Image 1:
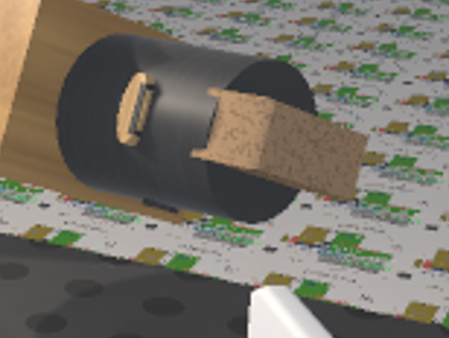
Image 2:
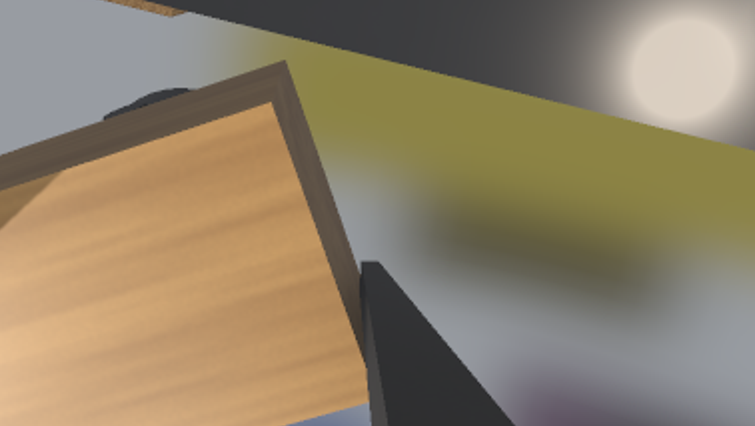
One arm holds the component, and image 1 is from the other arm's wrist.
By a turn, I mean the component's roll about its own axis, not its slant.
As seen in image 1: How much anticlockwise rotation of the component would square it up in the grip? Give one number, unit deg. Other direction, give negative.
19.1
